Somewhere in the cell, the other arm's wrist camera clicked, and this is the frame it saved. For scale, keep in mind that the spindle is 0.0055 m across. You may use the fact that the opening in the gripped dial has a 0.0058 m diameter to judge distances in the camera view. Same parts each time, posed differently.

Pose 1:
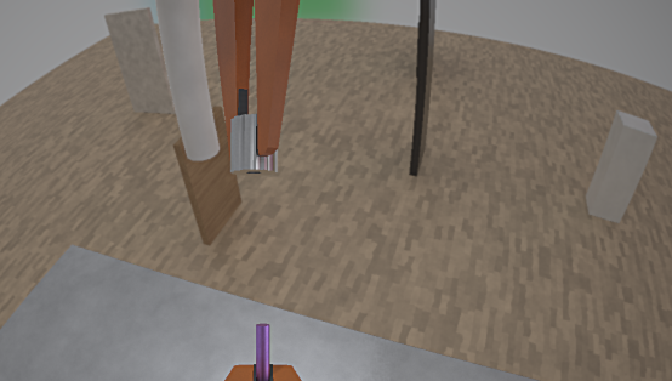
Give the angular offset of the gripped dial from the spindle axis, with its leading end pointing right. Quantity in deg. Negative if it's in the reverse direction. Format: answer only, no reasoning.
0
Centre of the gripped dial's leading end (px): (253, 172)
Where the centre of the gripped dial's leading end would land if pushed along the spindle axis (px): (253, 324)

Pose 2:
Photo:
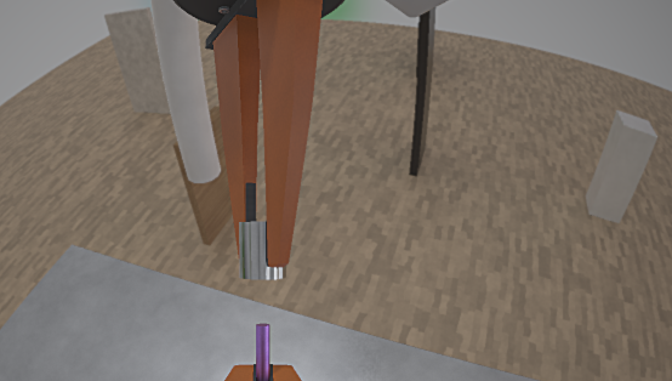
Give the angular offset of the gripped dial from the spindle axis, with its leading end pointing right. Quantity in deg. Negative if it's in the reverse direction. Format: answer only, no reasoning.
0
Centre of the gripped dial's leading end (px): (263, 277)
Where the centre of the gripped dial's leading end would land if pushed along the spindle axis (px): (263, 324)

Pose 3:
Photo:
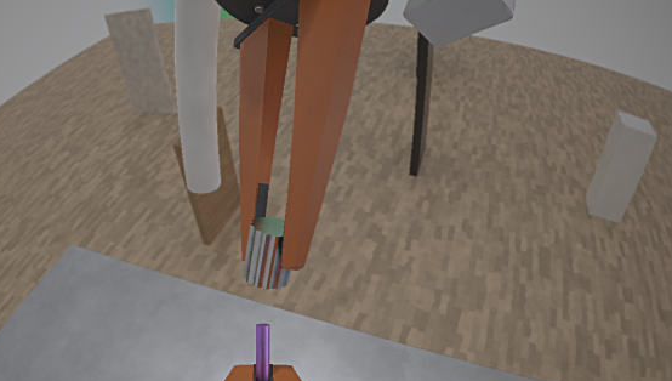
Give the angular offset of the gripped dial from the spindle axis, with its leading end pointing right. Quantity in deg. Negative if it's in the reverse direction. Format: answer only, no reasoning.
-9
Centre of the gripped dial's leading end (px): (265, 277)
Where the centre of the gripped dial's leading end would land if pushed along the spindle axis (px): (265, 325)

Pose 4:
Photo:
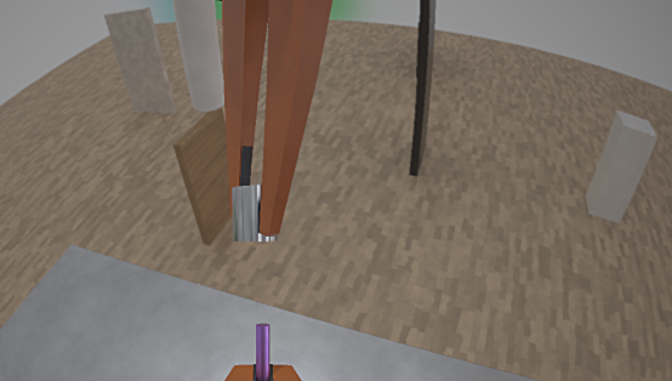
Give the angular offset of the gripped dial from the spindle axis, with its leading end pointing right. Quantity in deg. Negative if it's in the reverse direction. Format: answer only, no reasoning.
1
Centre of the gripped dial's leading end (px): (255, 241)
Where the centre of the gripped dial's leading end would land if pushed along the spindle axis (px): (255, 322)

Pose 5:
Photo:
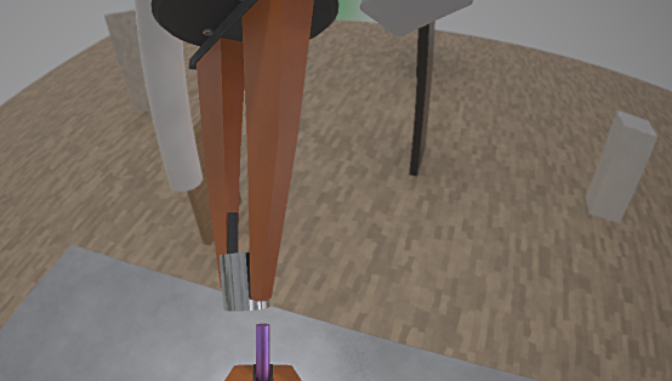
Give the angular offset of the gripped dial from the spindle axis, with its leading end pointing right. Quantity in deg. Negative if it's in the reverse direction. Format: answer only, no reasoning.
4
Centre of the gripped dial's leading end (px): (246, 308)
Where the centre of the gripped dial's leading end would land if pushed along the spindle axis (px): (247, 325)

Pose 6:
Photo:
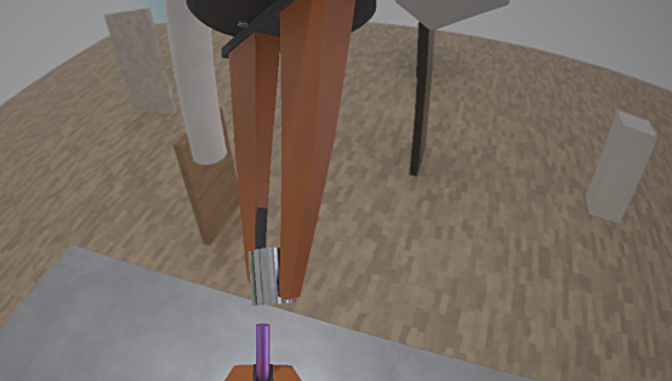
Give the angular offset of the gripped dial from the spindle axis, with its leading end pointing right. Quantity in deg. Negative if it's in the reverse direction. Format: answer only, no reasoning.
5
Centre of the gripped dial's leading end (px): (275, 303)
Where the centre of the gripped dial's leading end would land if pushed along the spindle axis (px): (274, 323)

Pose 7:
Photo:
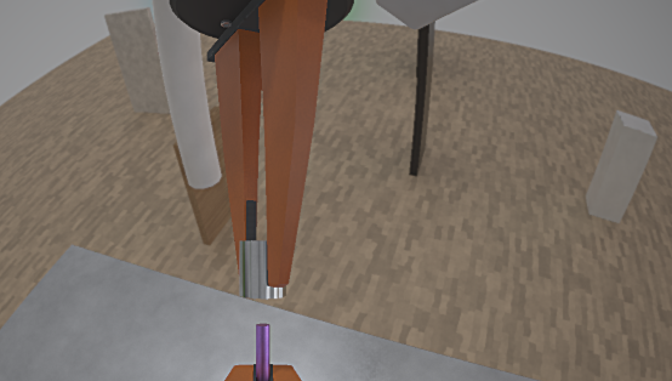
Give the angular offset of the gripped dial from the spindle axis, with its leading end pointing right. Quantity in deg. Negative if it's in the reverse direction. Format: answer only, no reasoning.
0
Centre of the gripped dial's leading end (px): (263, 295)
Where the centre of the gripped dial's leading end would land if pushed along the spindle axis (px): (263, 324)

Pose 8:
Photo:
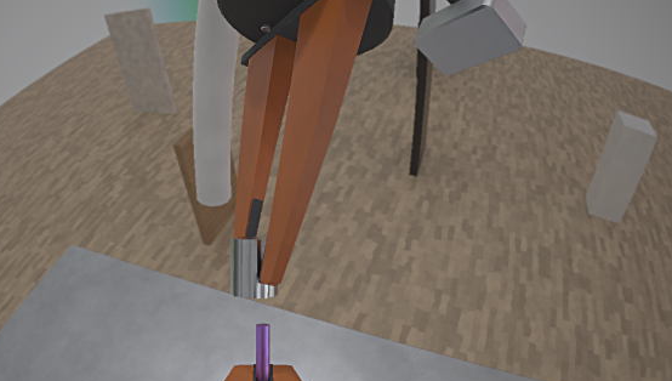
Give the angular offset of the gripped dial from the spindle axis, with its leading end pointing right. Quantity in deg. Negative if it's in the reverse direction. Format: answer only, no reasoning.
-1
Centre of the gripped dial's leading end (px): (254, 293)
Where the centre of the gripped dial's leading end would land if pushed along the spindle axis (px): (254, 326)
